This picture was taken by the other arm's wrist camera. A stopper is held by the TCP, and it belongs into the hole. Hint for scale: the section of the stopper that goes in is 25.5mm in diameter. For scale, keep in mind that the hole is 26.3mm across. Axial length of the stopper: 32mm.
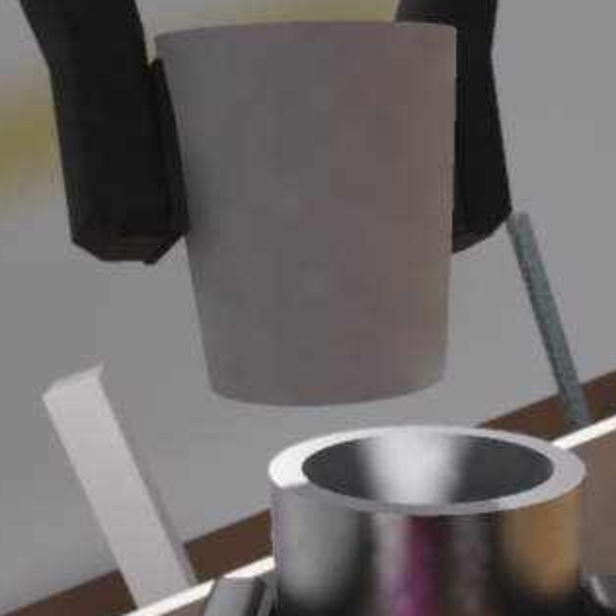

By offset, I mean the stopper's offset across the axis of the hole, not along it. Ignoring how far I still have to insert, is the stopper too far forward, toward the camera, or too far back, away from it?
It's too far forward.
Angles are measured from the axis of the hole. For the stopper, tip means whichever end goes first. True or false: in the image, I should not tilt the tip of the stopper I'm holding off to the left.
False
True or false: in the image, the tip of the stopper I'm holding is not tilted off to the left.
True
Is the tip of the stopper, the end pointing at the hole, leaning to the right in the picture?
Yes
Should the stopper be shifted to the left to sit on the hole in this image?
No
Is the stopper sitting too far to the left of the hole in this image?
Yes
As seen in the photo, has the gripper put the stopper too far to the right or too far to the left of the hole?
It has put it too far to the left.
